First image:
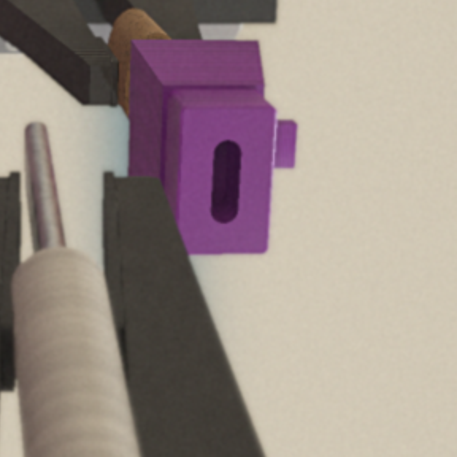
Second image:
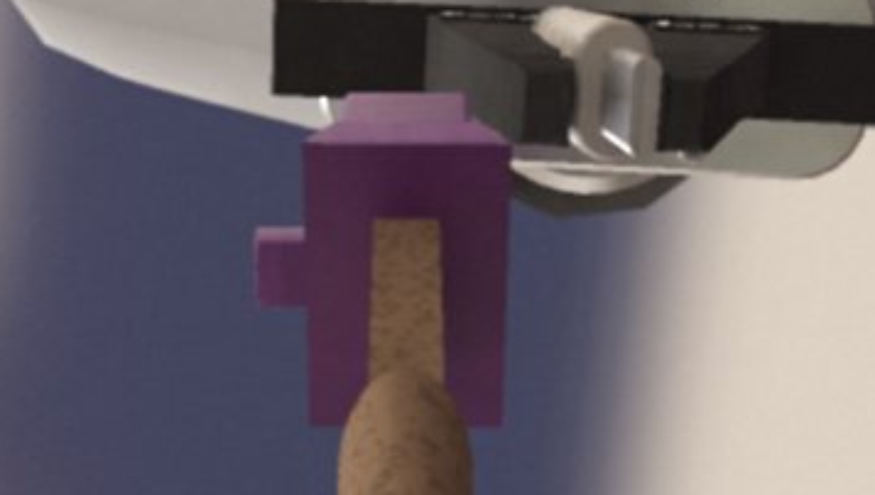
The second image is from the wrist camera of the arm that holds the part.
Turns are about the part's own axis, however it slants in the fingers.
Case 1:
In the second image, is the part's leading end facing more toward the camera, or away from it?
Away

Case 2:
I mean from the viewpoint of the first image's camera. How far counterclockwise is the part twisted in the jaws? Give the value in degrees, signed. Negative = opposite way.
0.0
